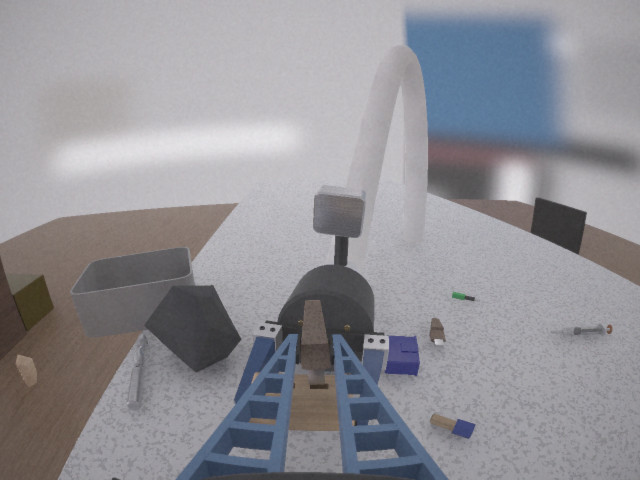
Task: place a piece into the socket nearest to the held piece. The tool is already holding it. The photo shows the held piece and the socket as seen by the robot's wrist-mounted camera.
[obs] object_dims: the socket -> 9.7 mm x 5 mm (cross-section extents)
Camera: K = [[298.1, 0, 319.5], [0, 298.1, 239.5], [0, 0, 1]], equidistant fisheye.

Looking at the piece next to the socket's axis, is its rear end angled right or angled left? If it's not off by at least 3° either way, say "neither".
left

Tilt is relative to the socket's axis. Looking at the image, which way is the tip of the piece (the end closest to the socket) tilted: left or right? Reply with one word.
right

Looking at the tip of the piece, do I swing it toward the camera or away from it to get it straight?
Away

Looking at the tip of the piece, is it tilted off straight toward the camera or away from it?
Toward

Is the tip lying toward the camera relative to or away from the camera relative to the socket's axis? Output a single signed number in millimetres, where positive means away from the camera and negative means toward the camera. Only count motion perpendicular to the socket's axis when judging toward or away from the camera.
1.3

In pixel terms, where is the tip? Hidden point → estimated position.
(316, 383)

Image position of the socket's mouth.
(319, 386)

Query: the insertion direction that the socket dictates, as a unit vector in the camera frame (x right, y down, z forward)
[-0.02, 0.98, 0.17]

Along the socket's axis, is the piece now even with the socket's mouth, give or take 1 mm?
yes

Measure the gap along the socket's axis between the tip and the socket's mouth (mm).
0.8 mm

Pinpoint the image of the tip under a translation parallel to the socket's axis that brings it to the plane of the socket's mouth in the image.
(316, 384)
